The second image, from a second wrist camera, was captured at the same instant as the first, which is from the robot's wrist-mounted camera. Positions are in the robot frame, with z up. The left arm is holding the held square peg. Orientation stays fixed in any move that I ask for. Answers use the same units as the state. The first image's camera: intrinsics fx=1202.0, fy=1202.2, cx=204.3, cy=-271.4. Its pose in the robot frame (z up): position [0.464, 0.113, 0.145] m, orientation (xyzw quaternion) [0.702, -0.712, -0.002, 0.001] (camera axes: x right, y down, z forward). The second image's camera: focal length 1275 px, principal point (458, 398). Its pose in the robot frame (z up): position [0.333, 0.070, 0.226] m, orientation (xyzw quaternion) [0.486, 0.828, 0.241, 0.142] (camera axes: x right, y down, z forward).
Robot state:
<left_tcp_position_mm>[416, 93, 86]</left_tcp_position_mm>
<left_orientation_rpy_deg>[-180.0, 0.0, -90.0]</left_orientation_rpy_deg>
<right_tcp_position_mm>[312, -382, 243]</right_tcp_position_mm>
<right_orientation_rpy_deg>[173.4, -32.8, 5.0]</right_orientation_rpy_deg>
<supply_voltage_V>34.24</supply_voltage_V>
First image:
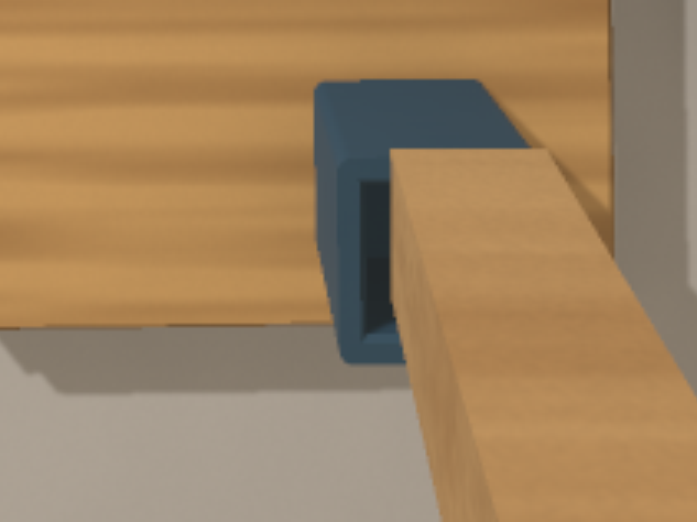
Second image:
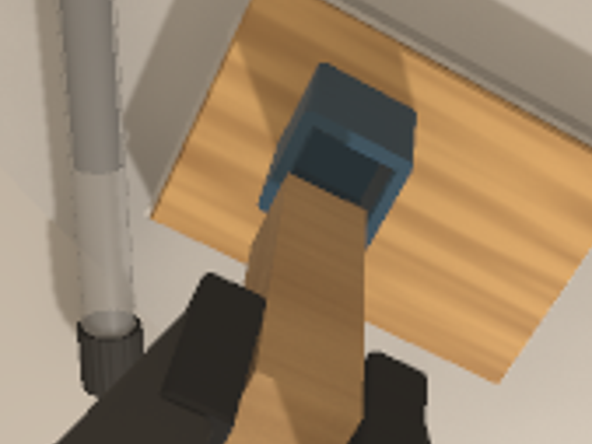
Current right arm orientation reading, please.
[173.4, -32.8, 5.0]
